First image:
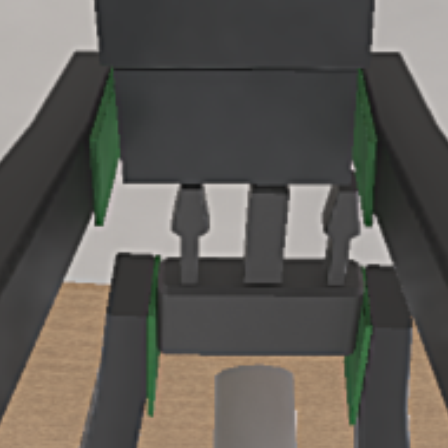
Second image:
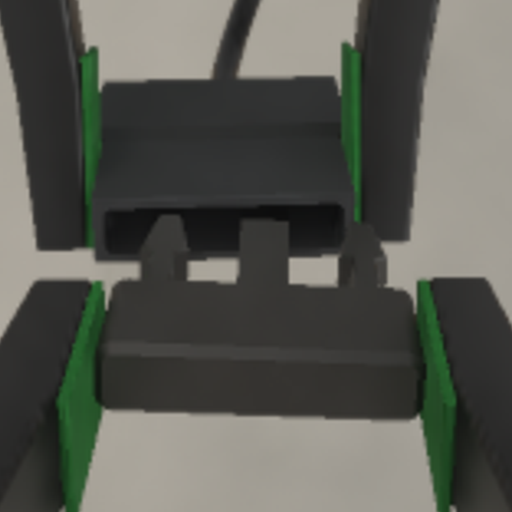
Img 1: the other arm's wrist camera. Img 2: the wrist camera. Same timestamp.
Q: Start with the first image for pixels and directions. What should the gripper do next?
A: Swing the gripped part's rear end 3° to the right, pivoting on its leading end. Twist it 3° anticlockwise, as seen from its rear end. Move the gripped part 5.2 mm to the left. Then push it straight in.
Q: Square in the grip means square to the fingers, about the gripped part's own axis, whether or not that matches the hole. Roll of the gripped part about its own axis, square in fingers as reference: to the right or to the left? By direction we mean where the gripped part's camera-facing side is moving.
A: Right
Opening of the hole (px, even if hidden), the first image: (237, 165)
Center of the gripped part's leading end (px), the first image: (269, 179)
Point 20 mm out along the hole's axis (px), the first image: (238, 255)
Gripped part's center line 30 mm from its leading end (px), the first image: (258, 308)
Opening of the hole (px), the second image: (224, 229)
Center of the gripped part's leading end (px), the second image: (264, 237)
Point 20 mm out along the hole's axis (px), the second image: (227, 297)
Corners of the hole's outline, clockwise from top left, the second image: (102, 209), (345, 203), (344, 247), (104, 254)
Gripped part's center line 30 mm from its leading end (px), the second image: (260, 349)
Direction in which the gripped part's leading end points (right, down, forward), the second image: [0.00, -0.32, 0.95]
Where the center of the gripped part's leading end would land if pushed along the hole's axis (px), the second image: (263, 227)
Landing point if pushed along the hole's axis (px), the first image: (269, 165)
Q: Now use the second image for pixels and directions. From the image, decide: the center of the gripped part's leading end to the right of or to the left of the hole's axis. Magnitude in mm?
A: Right, 5.2 mm
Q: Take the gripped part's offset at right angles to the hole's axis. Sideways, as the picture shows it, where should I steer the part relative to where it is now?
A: Further left
